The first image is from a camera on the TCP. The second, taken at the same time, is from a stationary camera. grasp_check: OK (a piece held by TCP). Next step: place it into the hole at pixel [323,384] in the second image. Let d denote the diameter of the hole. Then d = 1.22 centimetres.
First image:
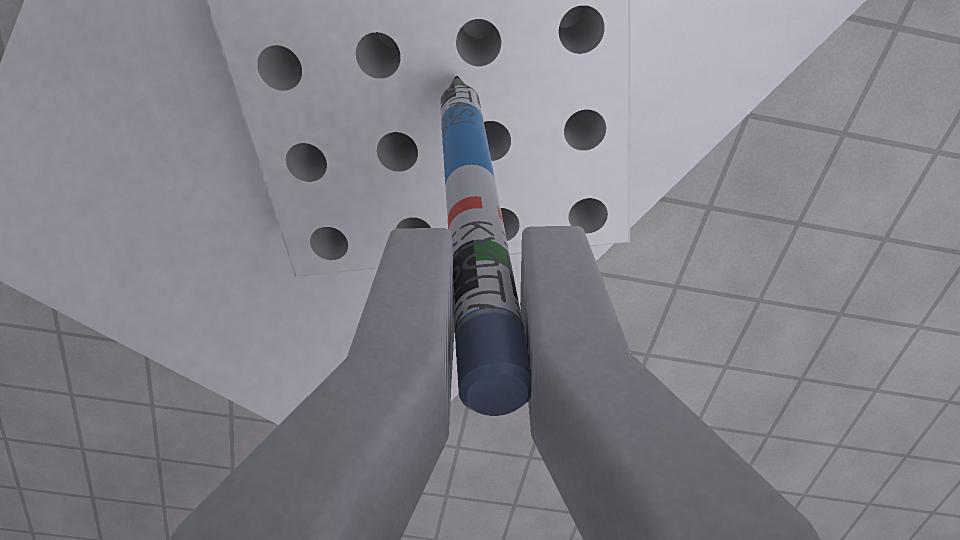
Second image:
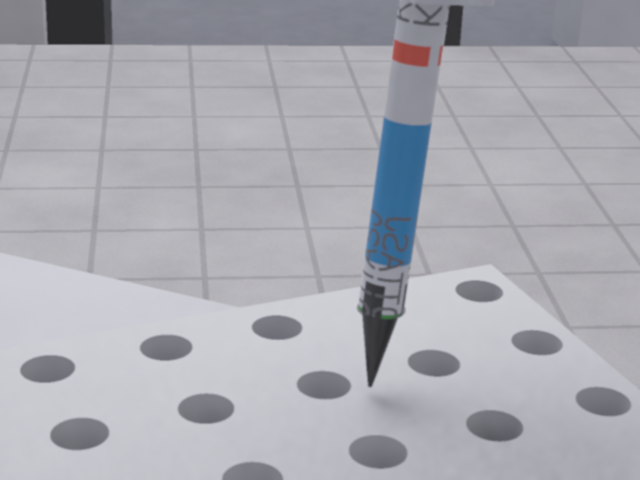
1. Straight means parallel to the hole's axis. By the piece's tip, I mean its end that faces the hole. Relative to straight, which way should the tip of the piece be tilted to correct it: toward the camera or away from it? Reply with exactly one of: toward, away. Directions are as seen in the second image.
away
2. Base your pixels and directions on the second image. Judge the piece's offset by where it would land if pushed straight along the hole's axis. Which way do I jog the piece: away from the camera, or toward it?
away
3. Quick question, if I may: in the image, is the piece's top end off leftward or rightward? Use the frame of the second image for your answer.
It is off 4° rightward.
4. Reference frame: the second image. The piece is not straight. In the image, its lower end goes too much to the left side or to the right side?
left
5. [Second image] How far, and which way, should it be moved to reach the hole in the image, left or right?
10.2 mm left
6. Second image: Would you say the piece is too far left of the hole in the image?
No
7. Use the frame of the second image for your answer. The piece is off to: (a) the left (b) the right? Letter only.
b
